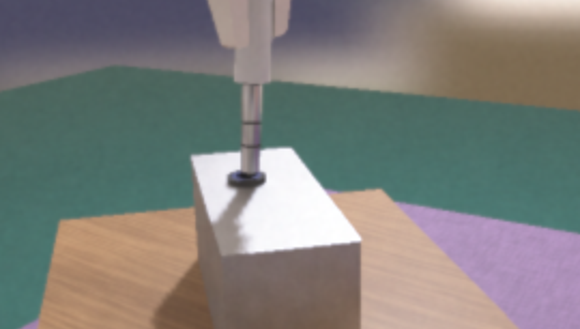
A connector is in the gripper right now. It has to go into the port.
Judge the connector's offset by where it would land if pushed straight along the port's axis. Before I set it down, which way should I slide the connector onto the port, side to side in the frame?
Left
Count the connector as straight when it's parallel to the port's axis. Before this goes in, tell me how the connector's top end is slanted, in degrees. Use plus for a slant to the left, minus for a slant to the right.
-4°
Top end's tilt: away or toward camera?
away
